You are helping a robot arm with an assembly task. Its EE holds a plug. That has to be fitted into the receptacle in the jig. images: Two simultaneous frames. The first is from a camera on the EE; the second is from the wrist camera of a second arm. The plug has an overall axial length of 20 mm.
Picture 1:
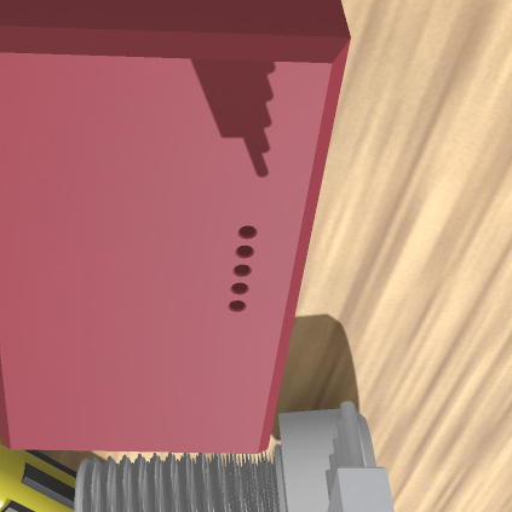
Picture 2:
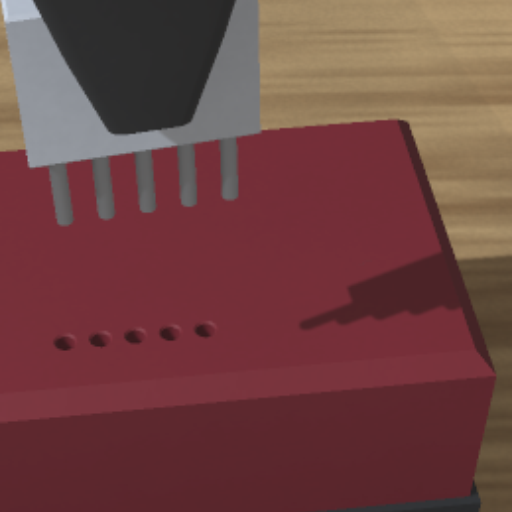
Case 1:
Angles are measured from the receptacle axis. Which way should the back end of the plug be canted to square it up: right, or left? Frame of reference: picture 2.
It should be canted right.
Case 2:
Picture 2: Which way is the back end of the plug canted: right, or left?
It's canted left.
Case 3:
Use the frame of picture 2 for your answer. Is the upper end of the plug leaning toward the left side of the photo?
Yes
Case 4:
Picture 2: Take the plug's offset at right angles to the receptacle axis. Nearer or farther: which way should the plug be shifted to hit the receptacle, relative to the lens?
Farther
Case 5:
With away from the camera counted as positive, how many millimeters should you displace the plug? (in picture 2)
8.5 mm
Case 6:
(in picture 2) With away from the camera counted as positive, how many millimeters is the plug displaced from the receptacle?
-8.5 mm
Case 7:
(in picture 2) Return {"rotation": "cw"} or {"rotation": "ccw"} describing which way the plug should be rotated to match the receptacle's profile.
{"rotation": "cw"}
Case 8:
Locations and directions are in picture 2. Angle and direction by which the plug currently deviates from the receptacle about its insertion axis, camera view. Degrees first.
3° counterclockwise
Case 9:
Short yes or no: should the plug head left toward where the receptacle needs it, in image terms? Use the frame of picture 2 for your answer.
Yes
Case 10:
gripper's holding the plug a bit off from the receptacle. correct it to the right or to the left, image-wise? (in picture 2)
to the left
